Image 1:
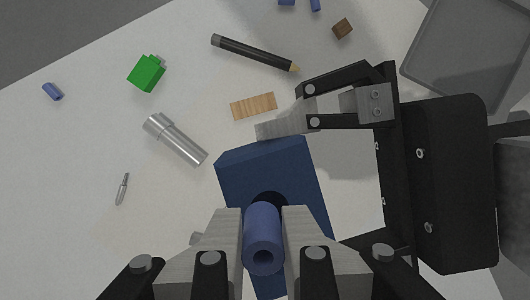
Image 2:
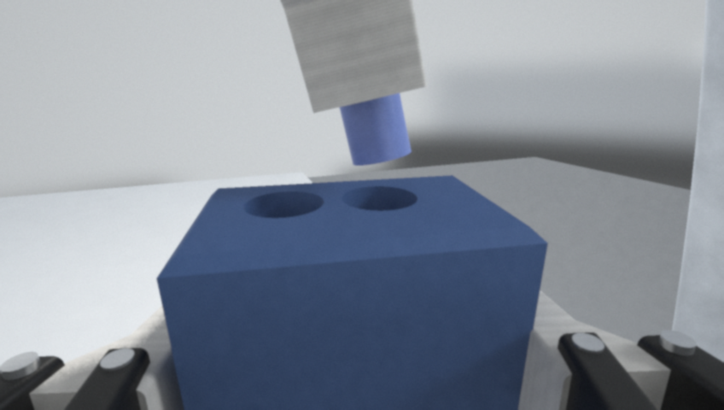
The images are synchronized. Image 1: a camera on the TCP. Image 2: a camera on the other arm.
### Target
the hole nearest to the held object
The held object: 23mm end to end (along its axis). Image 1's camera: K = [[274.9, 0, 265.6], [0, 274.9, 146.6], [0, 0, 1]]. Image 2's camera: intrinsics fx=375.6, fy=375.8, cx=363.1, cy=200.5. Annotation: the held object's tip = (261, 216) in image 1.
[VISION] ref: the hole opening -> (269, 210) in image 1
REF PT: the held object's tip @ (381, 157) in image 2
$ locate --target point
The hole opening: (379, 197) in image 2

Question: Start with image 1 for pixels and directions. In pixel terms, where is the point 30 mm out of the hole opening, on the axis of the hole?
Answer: (278, 240)
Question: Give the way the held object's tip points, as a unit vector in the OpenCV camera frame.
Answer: [-0.04, -0.29, 0.96]
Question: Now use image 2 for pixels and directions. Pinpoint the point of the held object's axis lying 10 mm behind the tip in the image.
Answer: (371, 111)
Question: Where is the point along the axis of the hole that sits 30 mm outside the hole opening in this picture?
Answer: (380, 46)
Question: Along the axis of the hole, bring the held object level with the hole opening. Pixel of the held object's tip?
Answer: (381, 192)
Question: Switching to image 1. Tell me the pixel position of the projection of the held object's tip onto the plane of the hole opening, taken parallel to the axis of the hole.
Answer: (260, 210)
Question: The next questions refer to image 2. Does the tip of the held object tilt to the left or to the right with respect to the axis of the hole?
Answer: Right
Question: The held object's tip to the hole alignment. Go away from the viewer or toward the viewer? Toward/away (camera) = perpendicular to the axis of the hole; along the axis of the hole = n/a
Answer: Toward
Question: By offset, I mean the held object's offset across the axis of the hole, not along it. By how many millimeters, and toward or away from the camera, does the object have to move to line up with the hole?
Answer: 3.7 mm toward the camera.
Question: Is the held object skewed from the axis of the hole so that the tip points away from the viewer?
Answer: No
